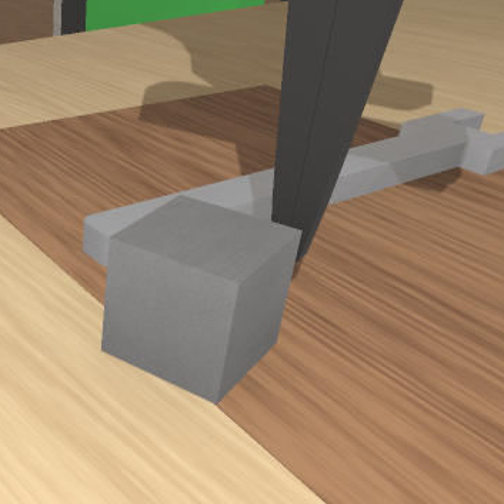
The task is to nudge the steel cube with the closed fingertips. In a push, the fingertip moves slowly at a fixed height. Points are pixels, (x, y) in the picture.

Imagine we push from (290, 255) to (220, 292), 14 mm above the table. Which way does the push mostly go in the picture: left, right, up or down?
left

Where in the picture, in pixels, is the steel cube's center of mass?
(197, 292)

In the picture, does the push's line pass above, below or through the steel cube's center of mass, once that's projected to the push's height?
Through it

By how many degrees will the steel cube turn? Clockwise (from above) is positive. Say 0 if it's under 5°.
0
